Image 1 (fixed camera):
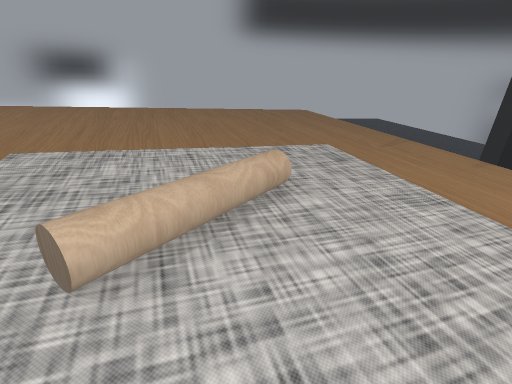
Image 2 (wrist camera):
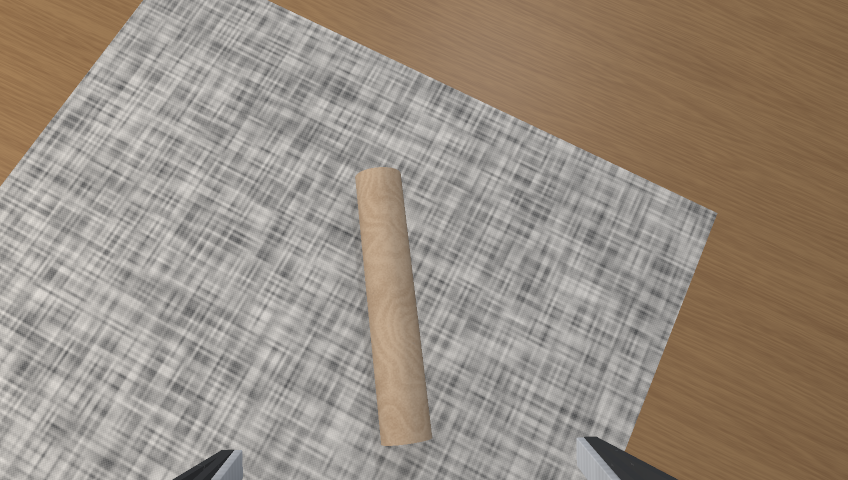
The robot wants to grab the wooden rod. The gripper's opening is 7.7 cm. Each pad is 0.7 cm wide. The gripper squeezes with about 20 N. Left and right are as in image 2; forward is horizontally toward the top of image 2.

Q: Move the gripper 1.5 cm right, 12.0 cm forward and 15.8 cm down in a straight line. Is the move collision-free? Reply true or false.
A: true
